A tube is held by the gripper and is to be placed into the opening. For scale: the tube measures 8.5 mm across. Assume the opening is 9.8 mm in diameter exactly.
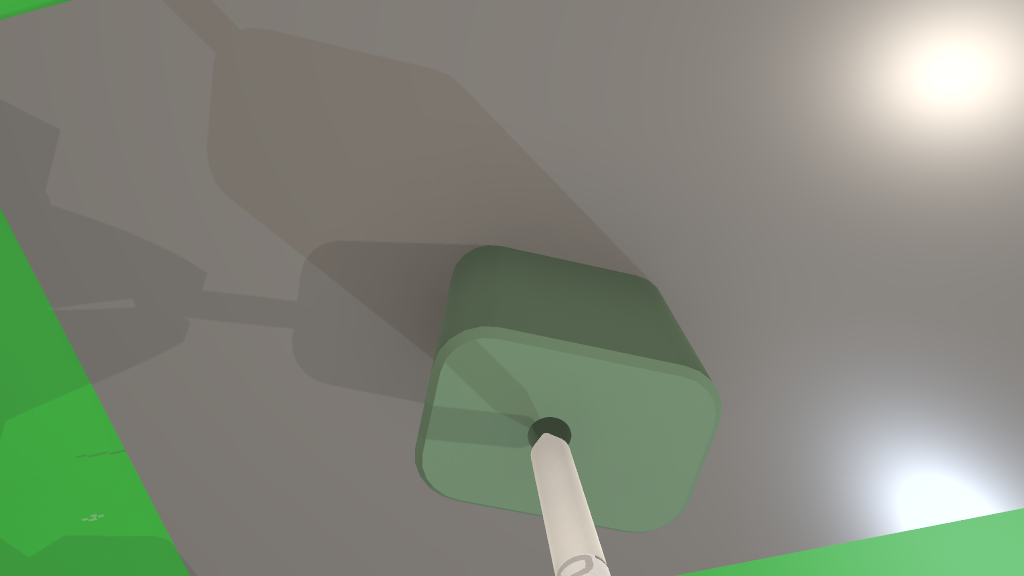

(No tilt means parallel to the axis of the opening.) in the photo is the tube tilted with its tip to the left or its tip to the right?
left

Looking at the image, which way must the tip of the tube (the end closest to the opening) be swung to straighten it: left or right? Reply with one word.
right

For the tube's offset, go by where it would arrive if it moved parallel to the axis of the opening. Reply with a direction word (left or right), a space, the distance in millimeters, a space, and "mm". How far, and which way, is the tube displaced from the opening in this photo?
left 1 mm

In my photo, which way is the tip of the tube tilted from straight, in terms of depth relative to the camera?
Away from the camera

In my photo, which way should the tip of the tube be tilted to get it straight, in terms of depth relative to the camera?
Toward the camera

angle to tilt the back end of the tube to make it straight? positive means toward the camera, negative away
-4°
